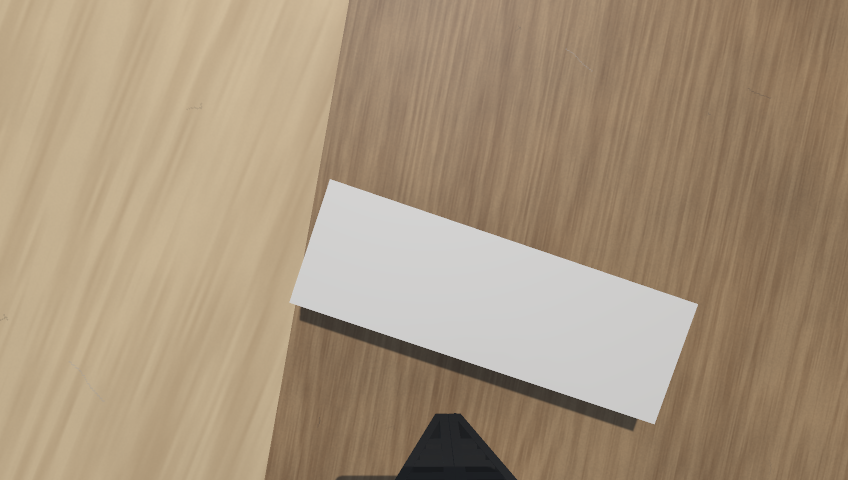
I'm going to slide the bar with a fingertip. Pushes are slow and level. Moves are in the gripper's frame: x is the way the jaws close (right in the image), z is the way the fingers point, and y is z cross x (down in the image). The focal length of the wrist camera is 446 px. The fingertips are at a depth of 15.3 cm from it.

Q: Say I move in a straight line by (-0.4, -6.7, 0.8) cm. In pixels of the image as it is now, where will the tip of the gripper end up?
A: (437, 232)

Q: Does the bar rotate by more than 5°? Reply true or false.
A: true

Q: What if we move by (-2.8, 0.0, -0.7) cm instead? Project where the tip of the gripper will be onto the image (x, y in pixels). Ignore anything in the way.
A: (365, 438)

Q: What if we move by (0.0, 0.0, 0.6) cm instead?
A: (446, 417)
